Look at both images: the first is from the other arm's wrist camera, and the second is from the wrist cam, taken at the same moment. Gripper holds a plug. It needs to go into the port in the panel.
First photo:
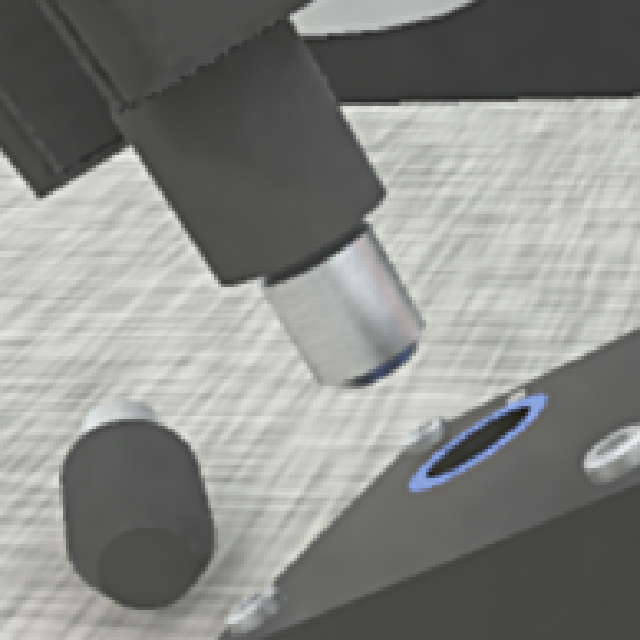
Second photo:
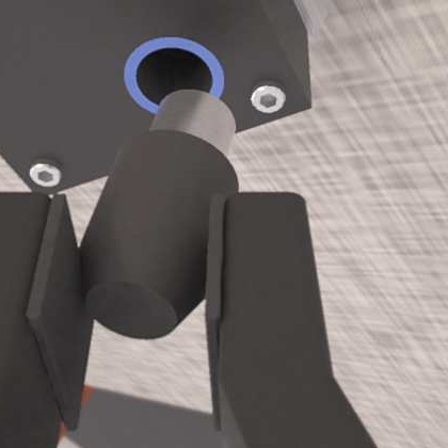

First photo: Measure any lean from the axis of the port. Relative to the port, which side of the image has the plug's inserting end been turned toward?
Left
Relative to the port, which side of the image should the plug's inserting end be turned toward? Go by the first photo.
Right
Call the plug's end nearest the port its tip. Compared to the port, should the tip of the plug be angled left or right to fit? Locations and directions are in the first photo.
Right.
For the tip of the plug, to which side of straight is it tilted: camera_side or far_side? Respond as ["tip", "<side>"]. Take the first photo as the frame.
["tip", "far_side"]
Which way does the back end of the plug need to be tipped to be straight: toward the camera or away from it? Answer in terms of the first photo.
The back end needs to be tipped away from the camera.
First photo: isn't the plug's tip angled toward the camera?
no
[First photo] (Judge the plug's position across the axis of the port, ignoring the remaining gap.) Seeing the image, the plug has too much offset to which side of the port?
The left
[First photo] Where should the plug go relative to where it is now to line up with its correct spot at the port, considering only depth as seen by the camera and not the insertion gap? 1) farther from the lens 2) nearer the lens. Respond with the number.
2
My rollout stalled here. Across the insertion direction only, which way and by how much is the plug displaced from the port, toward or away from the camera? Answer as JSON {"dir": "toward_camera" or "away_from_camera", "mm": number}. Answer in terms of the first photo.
{"dir": "away_from_camera", "mm": 3.2}
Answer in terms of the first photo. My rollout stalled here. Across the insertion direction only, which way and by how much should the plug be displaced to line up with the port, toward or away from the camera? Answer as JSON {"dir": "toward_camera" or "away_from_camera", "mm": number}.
{"dir": "toward_camera", "mm": 3.2}
